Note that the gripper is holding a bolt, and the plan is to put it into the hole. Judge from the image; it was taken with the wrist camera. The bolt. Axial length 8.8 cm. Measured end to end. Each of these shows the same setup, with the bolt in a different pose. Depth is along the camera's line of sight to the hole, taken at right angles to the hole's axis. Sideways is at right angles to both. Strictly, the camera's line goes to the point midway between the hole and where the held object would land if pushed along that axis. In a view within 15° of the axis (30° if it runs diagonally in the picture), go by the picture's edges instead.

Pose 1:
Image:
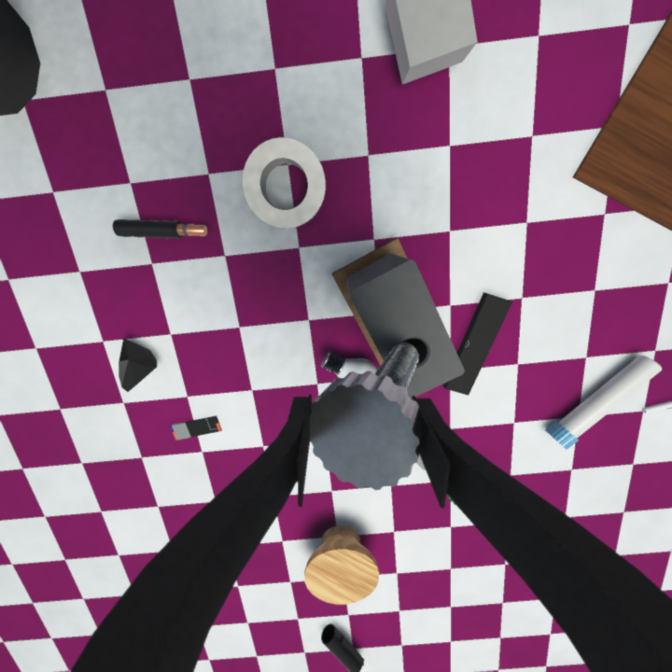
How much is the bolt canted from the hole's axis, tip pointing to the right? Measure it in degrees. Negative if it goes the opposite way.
17
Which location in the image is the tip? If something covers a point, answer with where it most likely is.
(404, 355)
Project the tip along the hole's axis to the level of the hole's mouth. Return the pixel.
(403, 353)
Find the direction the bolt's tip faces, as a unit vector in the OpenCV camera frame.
[0.36, -0.25, 0.90]
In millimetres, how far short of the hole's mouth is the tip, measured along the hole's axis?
3.4 mm

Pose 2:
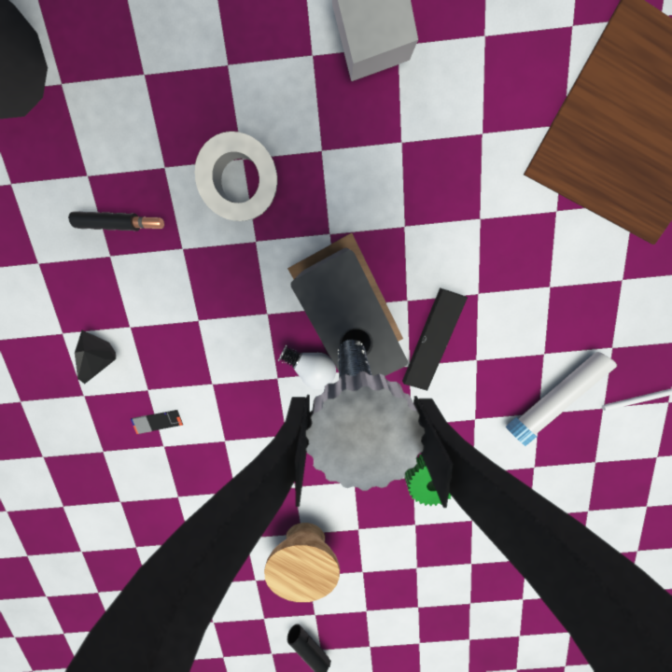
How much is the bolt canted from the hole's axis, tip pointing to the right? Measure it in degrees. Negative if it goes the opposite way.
0
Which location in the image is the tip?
(351, 351)
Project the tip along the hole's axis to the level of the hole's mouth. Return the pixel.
(351, 351)
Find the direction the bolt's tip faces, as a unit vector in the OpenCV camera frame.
[0.00, -0.28, 0.96]
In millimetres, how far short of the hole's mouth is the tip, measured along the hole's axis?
1.6 mm

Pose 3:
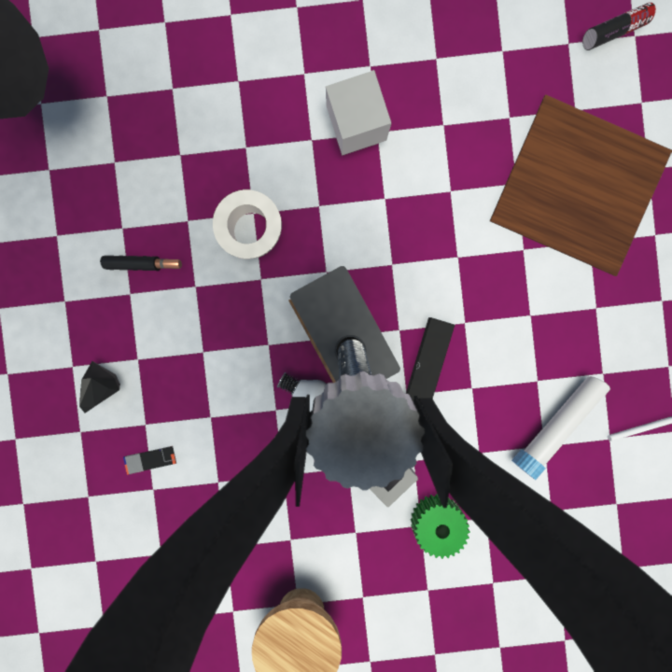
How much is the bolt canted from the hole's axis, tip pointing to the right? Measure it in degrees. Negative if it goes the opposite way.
0
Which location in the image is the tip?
(351, 351)
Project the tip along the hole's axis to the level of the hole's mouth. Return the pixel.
(350, 350)
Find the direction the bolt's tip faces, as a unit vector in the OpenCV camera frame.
[0.00, -0.28, 0.96]
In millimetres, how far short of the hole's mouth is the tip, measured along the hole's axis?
Can't tell exactly from nearly end-on: roughly 0 to 17 mm. A look from the side would settle it.

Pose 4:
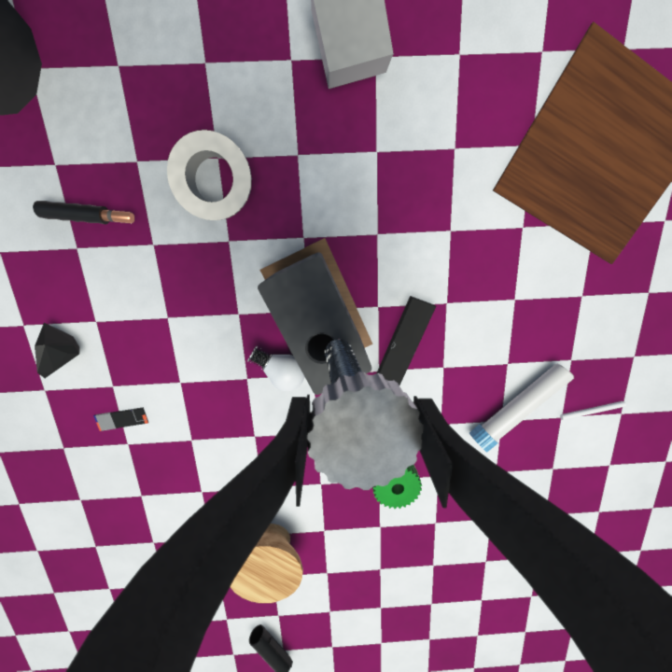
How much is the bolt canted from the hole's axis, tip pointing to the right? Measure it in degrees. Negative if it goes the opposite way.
-3
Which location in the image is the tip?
(338, 351)
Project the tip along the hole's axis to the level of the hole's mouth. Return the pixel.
(338, 349)
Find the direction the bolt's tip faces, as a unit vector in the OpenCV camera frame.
[-0.10, -0.28, 0.95]
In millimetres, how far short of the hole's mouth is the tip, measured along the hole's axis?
3.9 mm

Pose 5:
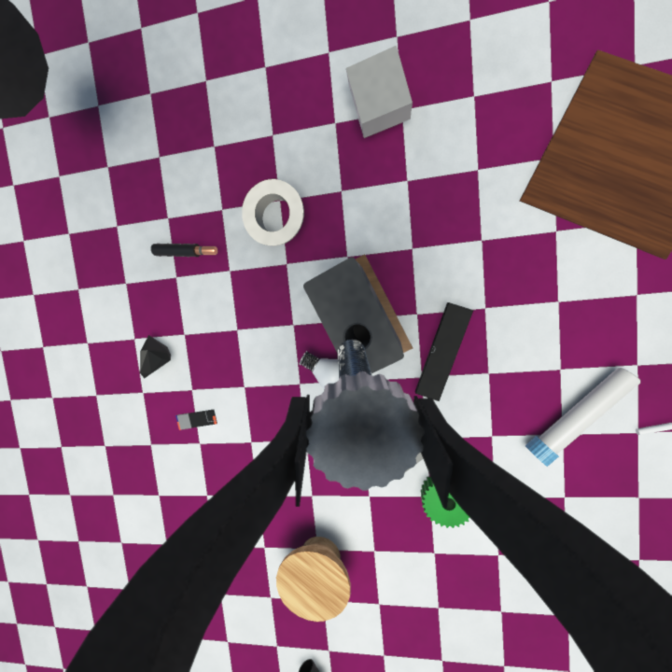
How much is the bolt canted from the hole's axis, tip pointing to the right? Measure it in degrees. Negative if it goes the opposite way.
-9
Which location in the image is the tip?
(351, 351)
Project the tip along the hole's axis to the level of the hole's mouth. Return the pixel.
(356, 344)
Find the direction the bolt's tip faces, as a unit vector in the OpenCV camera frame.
[0.00, -0.28, 0.96]
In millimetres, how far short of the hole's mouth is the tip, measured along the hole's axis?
Can't tell exactly from nearly end-on: roughly 12 to 35 mm. A look from the side would settle it.
